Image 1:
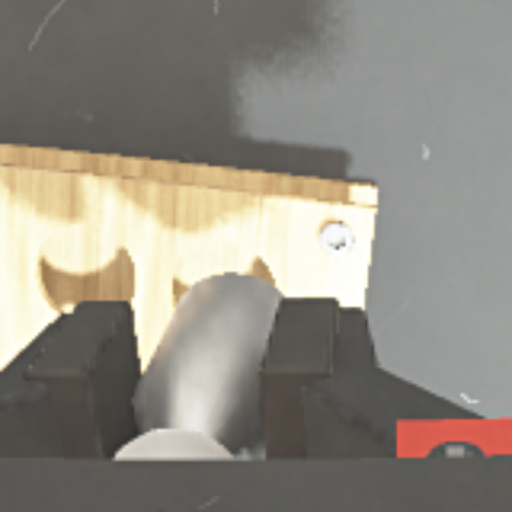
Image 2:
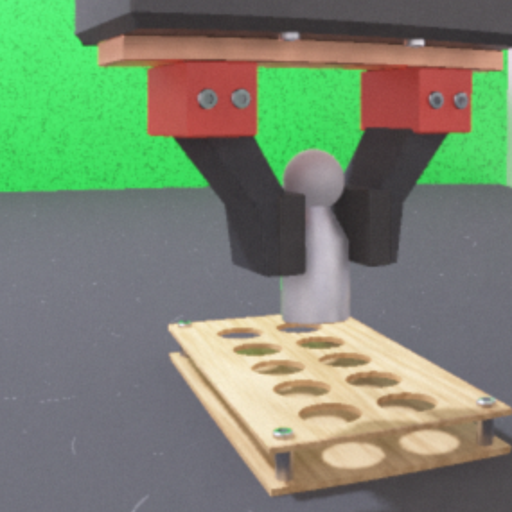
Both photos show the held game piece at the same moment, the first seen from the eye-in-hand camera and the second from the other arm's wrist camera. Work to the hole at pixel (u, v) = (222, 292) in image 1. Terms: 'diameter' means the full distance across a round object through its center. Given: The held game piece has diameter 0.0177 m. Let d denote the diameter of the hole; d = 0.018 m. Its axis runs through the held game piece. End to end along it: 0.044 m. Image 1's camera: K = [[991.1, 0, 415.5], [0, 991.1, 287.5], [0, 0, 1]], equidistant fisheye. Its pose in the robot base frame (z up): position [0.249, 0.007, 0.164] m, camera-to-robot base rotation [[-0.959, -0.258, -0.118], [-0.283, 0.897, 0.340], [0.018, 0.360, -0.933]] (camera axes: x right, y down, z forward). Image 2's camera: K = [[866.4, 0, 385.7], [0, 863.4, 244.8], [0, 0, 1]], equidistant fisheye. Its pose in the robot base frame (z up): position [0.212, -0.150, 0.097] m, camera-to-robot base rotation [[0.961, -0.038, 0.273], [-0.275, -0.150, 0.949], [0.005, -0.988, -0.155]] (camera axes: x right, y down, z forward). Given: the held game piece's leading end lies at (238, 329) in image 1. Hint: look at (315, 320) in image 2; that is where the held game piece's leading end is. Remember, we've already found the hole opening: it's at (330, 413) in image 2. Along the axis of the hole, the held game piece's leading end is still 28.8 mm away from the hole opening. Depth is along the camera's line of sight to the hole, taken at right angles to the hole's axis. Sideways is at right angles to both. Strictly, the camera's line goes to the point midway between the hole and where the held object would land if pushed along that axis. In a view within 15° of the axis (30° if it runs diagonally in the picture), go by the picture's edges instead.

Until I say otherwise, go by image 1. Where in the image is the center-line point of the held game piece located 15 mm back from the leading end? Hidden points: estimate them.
(215, 391)
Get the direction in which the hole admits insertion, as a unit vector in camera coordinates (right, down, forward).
[-0.02, -0.36, 0.93]
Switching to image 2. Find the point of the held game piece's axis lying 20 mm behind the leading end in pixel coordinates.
(314, 243)
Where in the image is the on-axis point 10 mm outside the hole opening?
(329, 379)
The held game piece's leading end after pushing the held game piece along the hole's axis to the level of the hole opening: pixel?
(317, 424)
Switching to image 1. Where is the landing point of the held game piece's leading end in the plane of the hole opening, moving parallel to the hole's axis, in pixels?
(264, 258)
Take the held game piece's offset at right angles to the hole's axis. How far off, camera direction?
8.3 mm too close to the camera.
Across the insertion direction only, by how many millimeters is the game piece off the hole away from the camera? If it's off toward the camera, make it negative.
-8.3 mm
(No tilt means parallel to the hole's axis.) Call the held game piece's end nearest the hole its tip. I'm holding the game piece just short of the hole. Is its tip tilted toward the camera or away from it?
Toward the camera.
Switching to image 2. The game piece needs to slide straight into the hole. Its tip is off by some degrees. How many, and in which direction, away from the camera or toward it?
7 degrees, toward the camera.
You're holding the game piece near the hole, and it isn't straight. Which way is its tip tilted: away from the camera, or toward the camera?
toward
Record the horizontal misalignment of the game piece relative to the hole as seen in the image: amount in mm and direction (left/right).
3.6 mm left
